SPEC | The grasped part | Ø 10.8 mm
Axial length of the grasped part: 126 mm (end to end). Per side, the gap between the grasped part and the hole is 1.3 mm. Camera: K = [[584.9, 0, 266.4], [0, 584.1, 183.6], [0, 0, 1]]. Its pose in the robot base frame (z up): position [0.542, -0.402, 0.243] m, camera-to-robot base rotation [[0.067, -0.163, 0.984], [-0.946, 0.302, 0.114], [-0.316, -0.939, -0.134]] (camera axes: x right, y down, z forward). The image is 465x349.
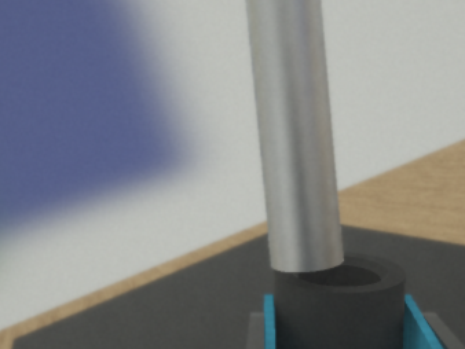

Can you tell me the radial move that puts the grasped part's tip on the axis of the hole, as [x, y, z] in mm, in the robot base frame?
[7.2, -4.9, -1.6]
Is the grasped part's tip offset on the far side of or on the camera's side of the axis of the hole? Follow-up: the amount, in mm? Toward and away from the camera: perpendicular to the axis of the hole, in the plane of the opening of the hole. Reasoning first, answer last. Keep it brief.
Tip at (307, 262), hole at (339, 269)
Gap along the axis ≈ 3.4 mm
Pushed straight in, it lands at (306, 284)
Its miss has a component of 15.3 px towards the camera
Scale that way ≈ 2.09 px/mm
Offset = 15.3 / 2.09 = 7.3 mm
Answer: camera's side, 7.3 mm
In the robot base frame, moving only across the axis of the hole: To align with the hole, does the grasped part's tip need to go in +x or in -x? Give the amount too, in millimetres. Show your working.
Move right ≈ 4.9 mm, along [-0.03, -0.95, -0.32]
Move away from the camera ≈ 7.3 mm, along [1.00, -0.03, 0.00]
x: 4.9 × -0.03 + 7.3 × 1.0 = 7.2 mm
Answer: +x, 7.2 mm
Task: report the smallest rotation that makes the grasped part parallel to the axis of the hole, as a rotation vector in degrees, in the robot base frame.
[6, -3, -1]
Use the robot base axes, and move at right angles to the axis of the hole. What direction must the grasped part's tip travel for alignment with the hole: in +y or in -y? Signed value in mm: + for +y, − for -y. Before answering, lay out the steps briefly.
Move right ≈ 4.9 mm, along [-0.03, -0.95, -0.32]
Move away from the camera ≈ 7.3 mm, along [1.00, -0.03, 0.00]
y: 4.9 × -0.95 + 7.3 × -0.03 = -4.9 mm
Answer: -4.9
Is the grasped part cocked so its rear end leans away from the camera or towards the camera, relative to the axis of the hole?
away
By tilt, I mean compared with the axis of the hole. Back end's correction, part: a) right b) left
a
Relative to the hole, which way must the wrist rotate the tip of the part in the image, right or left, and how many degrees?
Left, 6 degrees
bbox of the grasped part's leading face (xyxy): [271, 253, 343, 272]
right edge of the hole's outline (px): (380, 271)
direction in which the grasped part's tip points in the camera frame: [0.10, 0.99, 0.11]
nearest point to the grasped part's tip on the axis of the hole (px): (339, 249)
